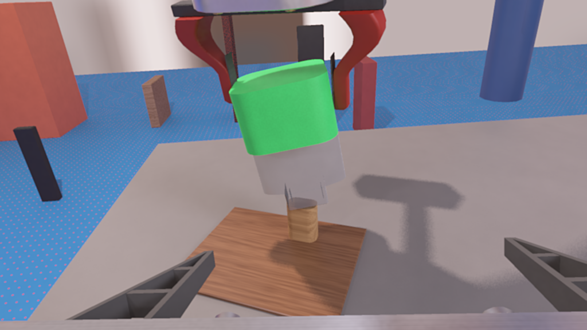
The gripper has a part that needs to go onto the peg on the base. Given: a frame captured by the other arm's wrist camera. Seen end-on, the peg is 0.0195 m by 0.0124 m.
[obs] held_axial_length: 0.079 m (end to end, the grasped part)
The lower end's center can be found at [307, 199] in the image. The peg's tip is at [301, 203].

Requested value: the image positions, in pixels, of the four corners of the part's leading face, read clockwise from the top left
[288, 196], [326, 189], [328, 203], [288, 211]
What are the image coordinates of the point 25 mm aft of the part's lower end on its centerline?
[299, 164]
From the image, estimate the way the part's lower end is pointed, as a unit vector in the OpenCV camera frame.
[0.22, 0.88, 0.42]
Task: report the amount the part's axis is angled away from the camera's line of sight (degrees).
59
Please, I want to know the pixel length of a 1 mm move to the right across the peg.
1.6
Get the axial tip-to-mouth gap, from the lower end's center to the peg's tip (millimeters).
4.5
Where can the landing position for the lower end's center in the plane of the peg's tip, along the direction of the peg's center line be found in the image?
[308, 205]
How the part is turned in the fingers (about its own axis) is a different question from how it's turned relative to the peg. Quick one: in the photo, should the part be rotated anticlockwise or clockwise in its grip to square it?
It should be rotated clockwise in its grip.
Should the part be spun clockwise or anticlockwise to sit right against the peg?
clockwise
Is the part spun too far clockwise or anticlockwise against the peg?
anticlockwise
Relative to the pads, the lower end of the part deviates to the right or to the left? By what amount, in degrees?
9° right
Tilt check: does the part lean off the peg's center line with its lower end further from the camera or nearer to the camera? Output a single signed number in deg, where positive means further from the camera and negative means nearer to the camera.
0
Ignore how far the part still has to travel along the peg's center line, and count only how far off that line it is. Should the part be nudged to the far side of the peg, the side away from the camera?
Yes
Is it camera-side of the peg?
Yes.
